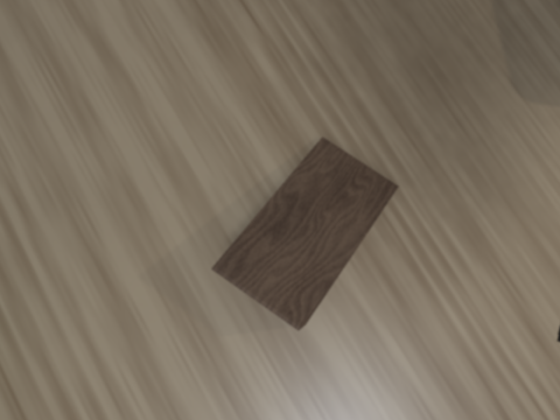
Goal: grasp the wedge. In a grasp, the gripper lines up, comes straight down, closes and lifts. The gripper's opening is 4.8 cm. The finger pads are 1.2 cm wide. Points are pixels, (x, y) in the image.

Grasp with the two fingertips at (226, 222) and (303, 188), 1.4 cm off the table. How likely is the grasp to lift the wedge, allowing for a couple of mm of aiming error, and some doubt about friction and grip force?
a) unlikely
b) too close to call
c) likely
a
